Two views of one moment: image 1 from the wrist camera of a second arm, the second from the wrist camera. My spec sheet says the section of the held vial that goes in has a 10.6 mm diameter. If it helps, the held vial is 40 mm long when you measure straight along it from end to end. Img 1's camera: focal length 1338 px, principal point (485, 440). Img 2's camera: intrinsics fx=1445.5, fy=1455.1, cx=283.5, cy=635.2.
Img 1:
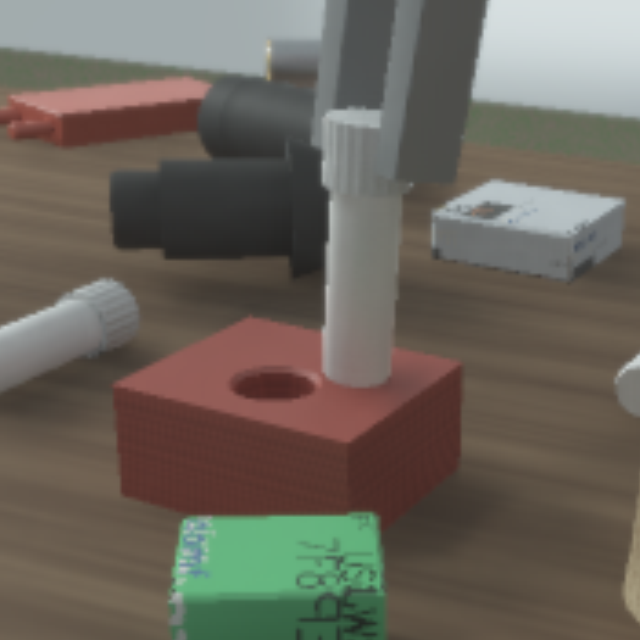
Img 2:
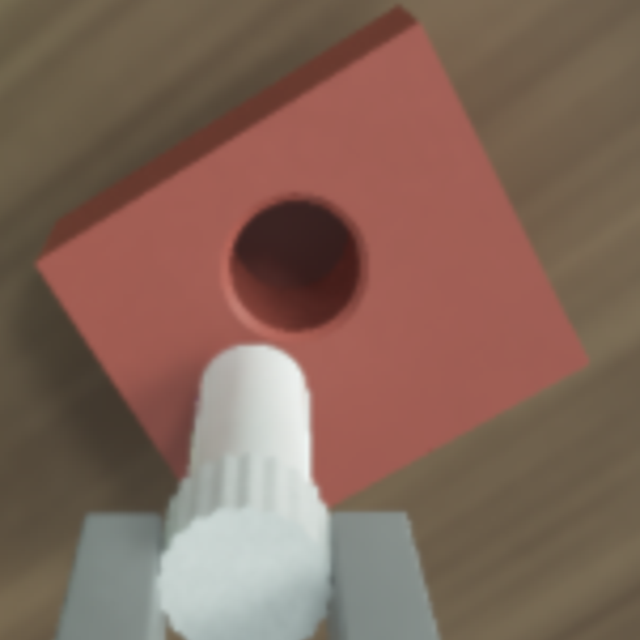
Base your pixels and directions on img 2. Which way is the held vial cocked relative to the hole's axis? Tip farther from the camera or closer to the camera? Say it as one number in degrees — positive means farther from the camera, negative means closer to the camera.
-2
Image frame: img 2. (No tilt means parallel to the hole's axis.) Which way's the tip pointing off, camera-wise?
Toward the camera.
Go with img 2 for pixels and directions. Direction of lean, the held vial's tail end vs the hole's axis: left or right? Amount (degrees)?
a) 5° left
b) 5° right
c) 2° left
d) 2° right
c
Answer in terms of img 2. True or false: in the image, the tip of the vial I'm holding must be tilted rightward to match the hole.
False
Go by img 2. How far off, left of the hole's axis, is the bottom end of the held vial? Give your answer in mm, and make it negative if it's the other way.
4.9
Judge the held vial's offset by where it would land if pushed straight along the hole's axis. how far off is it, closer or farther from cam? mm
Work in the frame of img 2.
farther, 11.7 mm
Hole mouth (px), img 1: (275, 382)
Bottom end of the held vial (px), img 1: (356, 375)
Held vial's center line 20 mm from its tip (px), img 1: (363, 251)
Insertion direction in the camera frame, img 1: [-0.04, 0.91, 0.42]
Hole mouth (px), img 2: (295, 269)
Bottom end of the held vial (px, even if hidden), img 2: (253, 393)
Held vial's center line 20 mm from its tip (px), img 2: (249, 477)
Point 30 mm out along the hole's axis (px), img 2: (308, 365)
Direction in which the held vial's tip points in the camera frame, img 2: [0.00, -0.51, 0.86]
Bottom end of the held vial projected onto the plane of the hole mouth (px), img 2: (253, 391)
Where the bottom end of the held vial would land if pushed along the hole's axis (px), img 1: (356, 377)
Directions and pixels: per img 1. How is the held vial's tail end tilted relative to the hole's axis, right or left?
Right
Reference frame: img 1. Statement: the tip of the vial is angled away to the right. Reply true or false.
false
